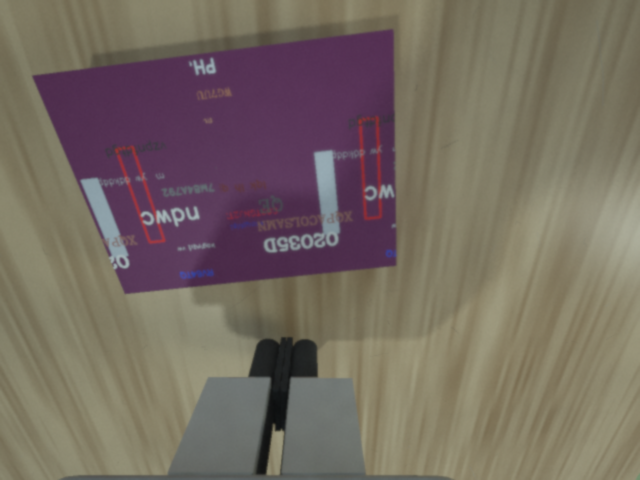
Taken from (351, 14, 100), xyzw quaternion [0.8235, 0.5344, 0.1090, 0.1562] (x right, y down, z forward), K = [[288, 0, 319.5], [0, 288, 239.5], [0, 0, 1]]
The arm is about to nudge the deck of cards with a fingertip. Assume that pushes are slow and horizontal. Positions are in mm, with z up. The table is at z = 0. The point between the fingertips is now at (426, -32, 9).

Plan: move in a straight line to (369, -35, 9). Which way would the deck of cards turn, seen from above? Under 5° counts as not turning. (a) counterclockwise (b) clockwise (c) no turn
b

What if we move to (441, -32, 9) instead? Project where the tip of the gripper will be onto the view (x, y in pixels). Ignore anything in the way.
(302, 379)
